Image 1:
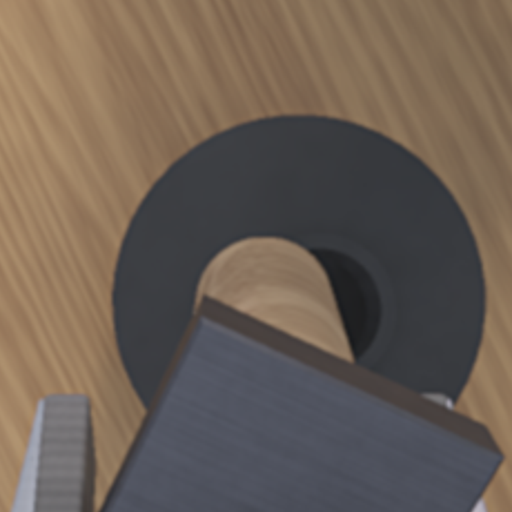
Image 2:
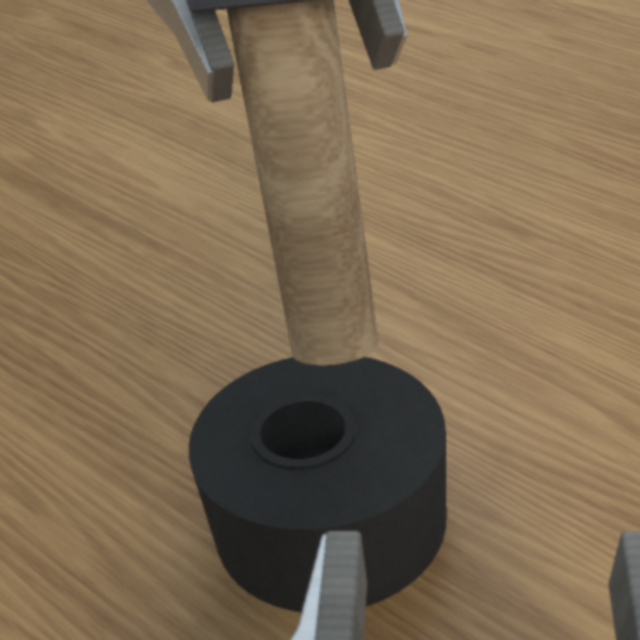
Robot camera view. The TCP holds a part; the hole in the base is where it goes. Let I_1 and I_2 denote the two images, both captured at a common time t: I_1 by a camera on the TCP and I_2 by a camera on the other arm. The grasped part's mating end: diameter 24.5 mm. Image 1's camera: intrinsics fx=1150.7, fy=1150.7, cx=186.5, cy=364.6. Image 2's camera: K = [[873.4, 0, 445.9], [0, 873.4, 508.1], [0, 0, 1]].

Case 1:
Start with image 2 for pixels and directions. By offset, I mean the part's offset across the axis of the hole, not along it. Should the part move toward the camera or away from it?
toward
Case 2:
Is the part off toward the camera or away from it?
away
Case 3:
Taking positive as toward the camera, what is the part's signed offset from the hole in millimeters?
-3.0 mm
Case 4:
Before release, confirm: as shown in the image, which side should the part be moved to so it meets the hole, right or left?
Left
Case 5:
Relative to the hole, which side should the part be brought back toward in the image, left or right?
Left
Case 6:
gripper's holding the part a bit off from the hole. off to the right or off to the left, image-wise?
to the right
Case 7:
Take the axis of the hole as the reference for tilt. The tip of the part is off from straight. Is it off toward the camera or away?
toward
